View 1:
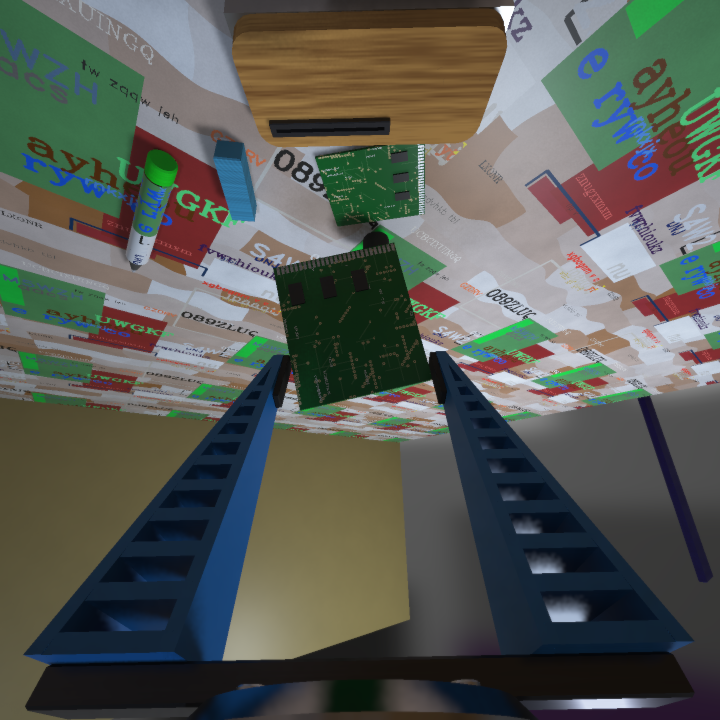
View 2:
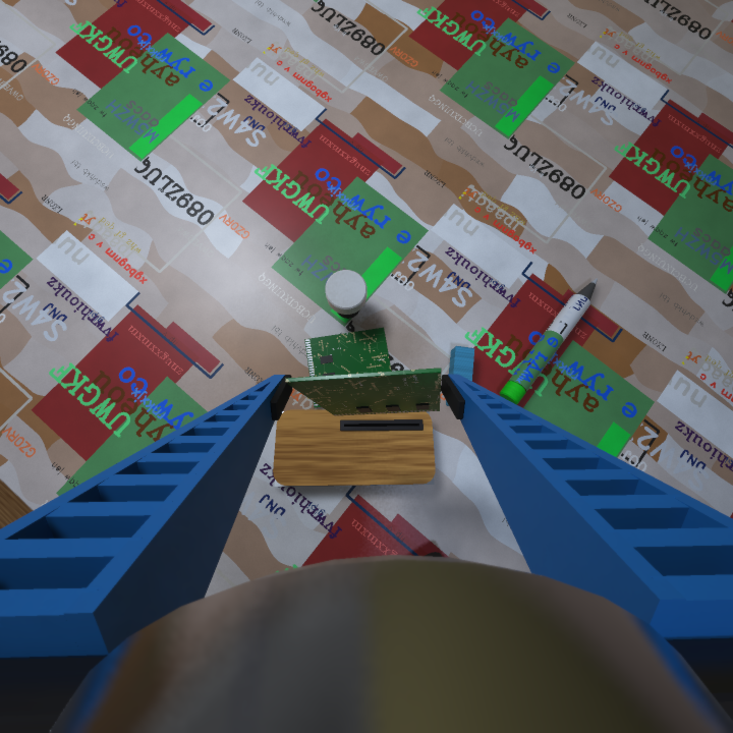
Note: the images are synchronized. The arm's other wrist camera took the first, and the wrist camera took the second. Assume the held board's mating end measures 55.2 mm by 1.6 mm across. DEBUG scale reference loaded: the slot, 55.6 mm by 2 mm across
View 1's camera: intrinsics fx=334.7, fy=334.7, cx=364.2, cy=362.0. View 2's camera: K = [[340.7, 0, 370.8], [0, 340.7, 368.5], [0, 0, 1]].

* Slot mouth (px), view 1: (330, 130)
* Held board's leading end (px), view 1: (334, 255)
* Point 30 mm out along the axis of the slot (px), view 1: (330, 179)
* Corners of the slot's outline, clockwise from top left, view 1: (276, 129), (383, 127), (383, 130), (277, 133)
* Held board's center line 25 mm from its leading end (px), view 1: (346, 306)
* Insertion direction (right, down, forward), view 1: [-0.02, -0.97, 0.22]
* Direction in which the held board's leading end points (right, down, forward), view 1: [-0.23, -0.95, 0.22]
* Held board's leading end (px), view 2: (385, 412)
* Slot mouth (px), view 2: (381, 424)
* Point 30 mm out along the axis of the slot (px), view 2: (384, 417)
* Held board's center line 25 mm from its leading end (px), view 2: (378, 401)
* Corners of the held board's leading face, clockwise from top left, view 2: (336, 413), (437, 408), (438, 411), (336, 416)
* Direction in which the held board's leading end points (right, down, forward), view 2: [0.18, 0.32, 0.93]
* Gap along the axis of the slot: 75.1 mm
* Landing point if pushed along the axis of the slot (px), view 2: (378, 433)
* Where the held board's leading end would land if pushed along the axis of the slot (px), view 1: (334, 119)

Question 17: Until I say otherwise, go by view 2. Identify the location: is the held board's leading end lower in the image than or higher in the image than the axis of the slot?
Lower

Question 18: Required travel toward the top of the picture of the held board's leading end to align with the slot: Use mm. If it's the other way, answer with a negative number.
5.9

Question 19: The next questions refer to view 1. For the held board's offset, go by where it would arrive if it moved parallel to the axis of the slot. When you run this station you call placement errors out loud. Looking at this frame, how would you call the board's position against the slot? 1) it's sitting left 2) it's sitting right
2

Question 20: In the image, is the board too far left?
No
